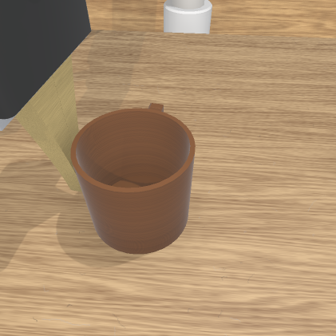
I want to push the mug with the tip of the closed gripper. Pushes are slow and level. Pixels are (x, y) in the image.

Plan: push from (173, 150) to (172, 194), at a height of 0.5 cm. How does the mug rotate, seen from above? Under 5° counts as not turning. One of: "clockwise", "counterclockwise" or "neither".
clockwise
